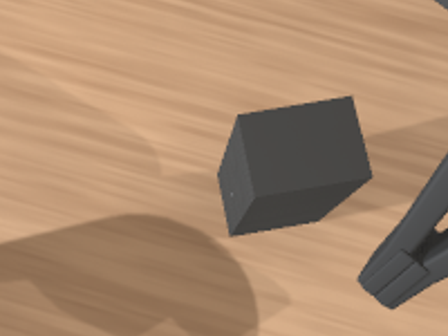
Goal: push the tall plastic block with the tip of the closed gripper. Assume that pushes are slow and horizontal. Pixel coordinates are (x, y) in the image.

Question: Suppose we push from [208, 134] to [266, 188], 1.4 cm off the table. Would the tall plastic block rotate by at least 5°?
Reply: Yes.
